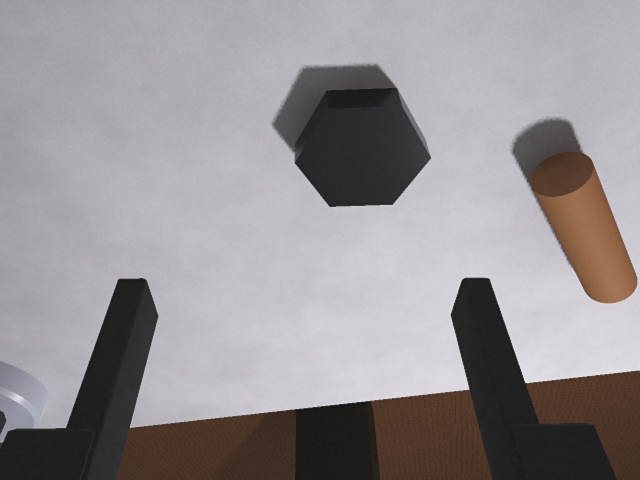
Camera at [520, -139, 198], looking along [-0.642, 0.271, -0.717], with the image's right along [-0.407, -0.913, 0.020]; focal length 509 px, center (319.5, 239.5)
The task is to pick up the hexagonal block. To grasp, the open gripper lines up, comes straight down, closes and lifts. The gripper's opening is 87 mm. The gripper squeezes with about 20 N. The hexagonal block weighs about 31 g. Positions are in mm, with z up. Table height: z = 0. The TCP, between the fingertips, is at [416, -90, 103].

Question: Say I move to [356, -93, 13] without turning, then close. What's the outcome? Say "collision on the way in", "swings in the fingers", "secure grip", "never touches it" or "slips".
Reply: never touches it

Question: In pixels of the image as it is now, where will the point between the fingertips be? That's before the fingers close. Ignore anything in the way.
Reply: [362, 222]
